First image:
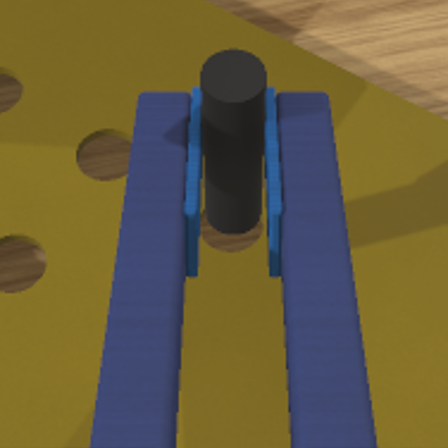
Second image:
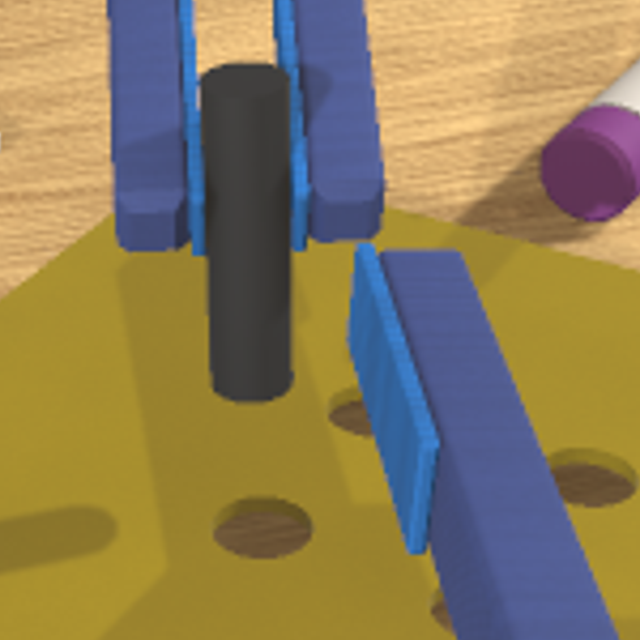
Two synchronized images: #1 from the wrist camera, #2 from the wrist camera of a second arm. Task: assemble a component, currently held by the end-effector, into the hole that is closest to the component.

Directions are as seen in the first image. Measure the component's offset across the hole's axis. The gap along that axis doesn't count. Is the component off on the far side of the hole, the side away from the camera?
No
